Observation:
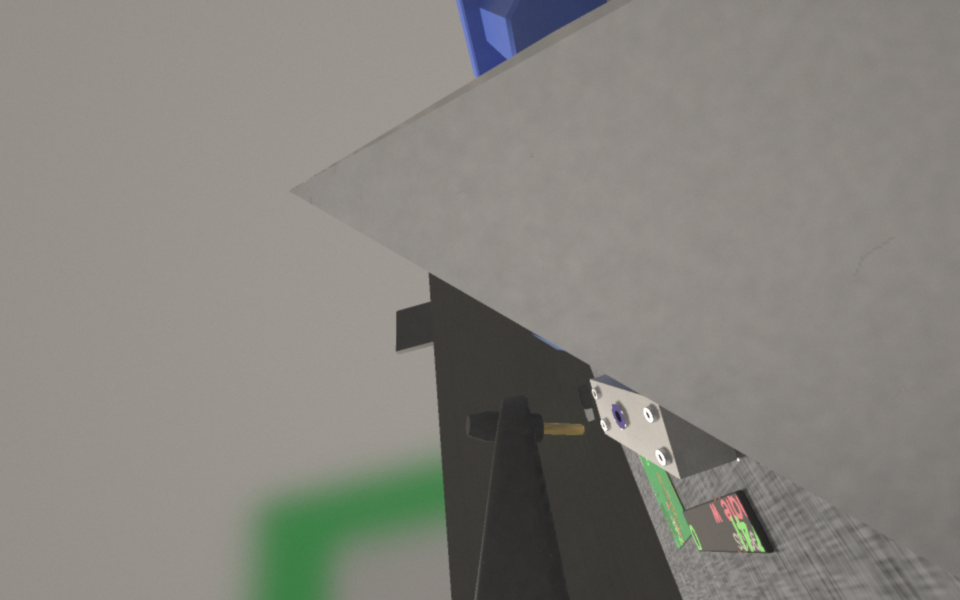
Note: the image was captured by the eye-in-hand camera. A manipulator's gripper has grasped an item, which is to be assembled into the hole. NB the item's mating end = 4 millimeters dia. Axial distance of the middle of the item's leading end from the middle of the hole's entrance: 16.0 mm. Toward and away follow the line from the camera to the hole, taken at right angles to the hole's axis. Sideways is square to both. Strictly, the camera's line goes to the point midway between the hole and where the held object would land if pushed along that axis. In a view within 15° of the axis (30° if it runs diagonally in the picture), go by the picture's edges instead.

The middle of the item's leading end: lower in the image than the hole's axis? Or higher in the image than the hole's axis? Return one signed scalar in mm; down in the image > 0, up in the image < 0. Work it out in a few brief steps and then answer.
Tip at (582, 429), hole at (618, 416)
Gap along the axis ≈ 16.0 mm
Pushed straight in, it lands at (621, 417)
Its miss has a component of 2.0 px down in the image
Scale that way ≈ 2.78 px/mm
Offset = 2.0 / 2.78 = 0.7 mm
Answer: 0.7

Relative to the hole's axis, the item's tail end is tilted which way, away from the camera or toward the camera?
Toward

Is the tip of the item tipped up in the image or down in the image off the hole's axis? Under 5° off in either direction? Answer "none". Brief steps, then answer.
Tip at (582, 429)
30 mm back along its center line: (507, 426)
If it were straight, that would be at (507, 453)
The difference has a component of 24.9 px up in the image
At about 2.9 px/mm, that's 24.9 / 2.9 = 8.6 mm
Its tail end leans asin(8.6 / 30) = 17° that way, so its tip points down in the image
Answer: Down

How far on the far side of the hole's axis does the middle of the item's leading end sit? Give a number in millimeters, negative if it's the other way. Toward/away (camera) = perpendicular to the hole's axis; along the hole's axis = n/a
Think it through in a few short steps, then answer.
Tip at (582, 429), hole at (618, 416)
Gap along the axis ≈ 16.0 mm
Pushed straight in, it lands at (621, 417)
Its miss has a component of 2.1 px toward the camera
Scale that way ≈ 0.94 px/mm
Offset = 2.1 / 0.94 = 2.2 mm
Answer: -2.2
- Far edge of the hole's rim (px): (616, 416)
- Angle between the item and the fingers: 78°
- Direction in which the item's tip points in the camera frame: [0.97, 0.11, 0.22]
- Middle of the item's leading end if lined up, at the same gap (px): (580, 428)
